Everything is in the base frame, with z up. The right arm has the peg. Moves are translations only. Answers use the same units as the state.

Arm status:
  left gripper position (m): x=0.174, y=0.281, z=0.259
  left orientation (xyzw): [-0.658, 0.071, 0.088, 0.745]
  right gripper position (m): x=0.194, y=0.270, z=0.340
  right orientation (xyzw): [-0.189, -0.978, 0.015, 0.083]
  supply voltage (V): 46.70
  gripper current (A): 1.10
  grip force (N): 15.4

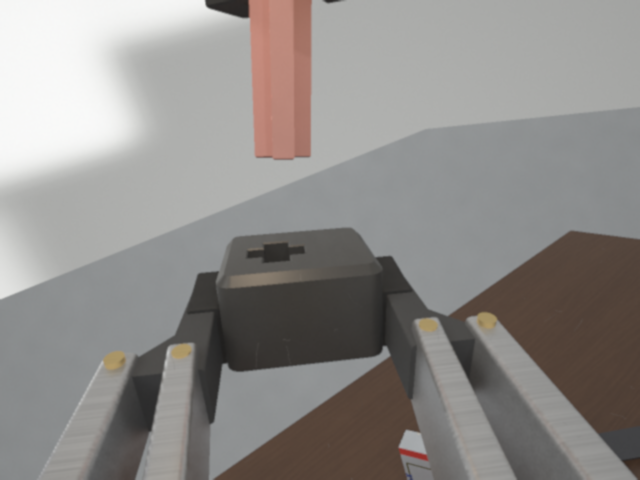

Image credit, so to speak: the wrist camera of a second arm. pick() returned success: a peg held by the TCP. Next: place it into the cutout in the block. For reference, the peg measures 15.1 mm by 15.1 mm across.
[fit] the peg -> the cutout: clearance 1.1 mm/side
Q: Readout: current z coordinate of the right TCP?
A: 0.340 m
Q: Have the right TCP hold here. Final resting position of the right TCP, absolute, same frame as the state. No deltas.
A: x=0.194, y=0.270, z=0.340
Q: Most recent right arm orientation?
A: [-0.189, -0.978, 0.015, 0.083]
